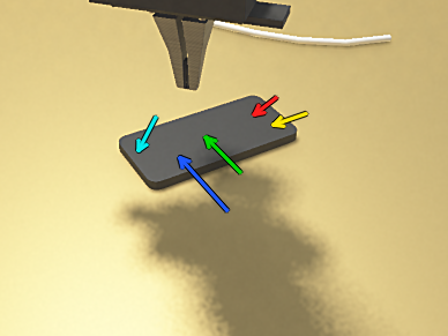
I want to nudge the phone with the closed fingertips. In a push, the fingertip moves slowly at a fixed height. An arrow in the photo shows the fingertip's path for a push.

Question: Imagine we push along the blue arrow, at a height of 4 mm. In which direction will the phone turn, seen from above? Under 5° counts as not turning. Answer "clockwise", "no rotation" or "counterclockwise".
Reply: clockwise
